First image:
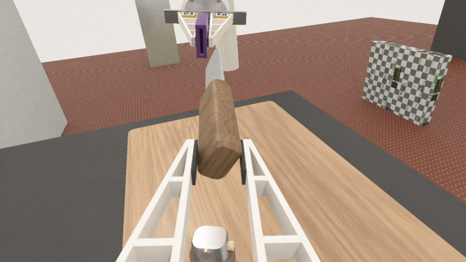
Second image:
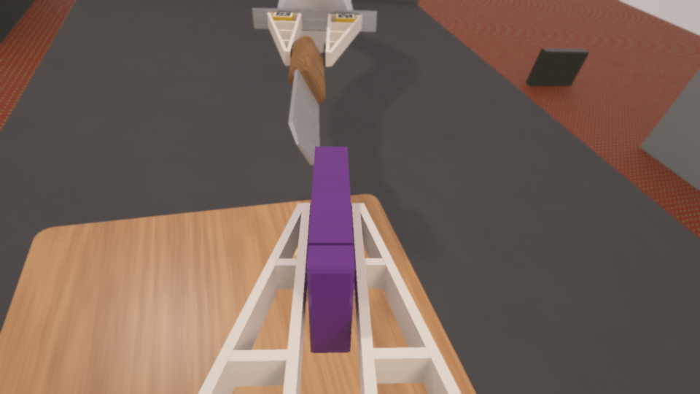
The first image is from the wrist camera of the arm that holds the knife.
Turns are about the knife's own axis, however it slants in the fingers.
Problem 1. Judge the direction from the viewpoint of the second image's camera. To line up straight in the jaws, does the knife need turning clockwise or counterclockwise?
clockwise
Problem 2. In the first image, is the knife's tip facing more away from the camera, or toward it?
away
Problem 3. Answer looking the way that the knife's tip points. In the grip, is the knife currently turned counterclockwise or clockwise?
clockwise
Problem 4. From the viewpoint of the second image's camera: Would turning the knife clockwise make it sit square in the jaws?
yes
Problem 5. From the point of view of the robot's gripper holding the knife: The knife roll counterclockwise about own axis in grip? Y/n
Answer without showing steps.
no
